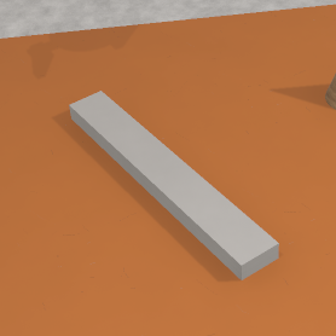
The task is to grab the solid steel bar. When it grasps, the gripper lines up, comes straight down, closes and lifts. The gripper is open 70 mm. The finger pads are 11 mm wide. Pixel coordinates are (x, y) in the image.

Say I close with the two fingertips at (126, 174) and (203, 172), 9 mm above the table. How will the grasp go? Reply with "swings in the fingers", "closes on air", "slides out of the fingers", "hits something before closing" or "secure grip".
slides out of the fingers
